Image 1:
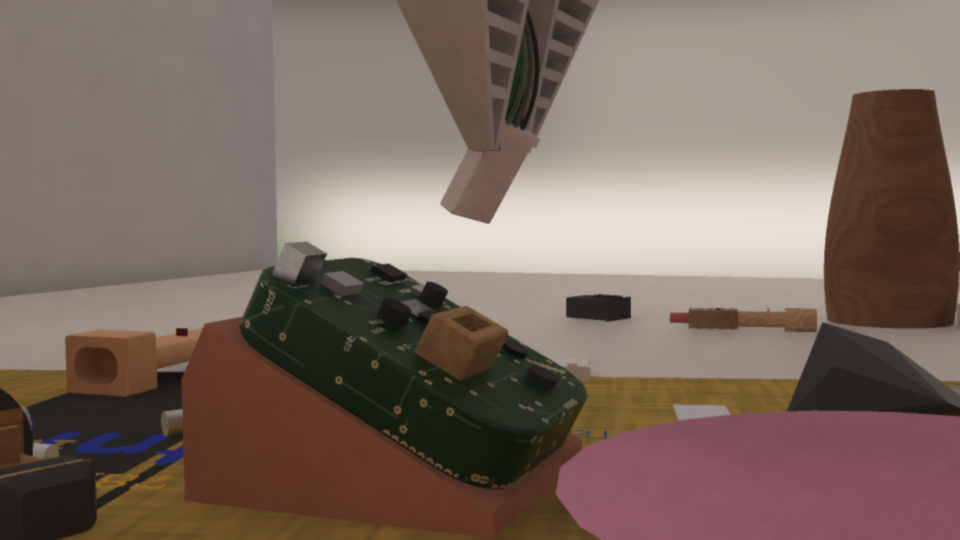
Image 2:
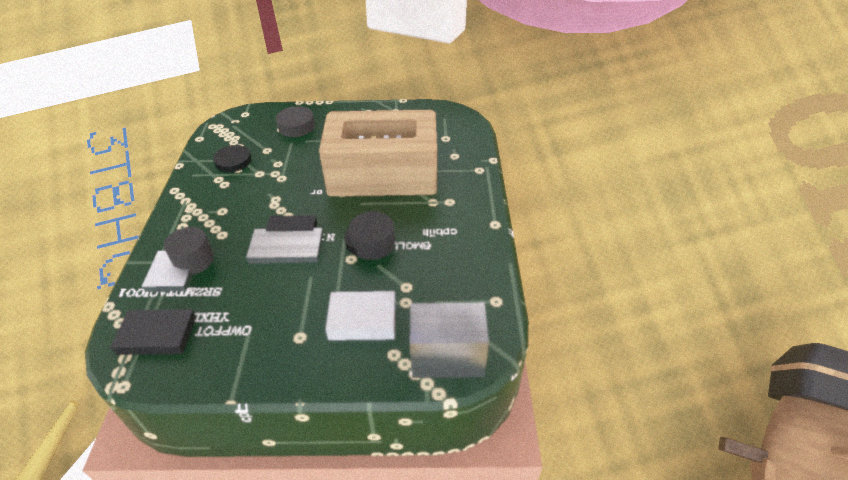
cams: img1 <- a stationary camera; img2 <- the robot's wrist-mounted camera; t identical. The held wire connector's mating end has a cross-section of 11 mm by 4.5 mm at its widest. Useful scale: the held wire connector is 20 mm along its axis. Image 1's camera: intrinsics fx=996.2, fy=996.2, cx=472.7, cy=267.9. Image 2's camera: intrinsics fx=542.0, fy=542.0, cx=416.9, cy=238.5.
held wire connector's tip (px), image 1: x=464, y=214
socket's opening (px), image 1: x=472, y=322
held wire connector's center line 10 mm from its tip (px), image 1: x=488, y=169
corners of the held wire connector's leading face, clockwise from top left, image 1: x=438, y=203, x=477, y=214, x=490, y=225, x=451, y=214
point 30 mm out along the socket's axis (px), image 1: x=536, y=189
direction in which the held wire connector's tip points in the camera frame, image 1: [-0.46, 0.85, 0.26]
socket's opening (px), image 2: x=379, y=128
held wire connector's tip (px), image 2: x=415, y=30
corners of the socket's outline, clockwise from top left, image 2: x=343, y=120, x=416, y=119, x=416, y=137, x=340, y=139
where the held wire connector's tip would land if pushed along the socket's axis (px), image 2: x=419, y=163
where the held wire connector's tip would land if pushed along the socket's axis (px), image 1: x=423, y=303

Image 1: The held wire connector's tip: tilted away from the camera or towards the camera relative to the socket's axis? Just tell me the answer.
away

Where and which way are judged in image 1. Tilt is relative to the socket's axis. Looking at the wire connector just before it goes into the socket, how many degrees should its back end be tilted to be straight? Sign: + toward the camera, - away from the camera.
-2.0°

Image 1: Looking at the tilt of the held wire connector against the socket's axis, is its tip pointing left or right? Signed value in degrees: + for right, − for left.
-2.6

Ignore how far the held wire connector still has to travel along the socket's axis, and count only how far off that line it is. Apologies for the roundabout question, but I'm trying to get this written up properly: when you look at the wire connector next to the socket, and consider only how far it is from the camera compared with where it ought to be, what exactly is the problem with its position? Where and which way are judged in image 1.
It's too close to the camera

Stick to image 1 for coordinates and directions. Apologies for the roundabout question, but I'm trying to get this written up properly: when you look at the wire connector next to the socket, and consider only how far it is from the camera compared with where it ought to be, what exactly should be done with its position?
Move it farther from the camera

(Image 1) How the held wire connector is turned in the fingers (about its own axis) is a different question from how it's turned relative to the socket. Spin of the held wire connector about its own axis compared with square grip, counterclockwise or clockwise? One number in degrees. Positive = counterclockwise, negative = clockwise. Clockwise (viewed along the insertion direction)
-25.3

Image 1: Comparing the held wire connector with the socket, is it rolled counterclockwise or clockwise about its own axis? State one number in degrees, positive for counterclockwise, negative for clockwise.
-25.3

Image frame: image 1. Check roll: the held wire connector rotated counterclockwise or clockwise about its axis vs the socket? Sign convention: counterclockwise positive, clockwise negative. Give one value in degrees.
-25.3

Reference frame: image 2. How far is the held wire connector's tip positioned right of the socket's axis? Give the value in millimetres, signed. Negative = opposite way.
+5.7

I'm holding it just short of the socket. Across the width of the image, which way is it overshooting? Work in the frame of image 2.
To the right.
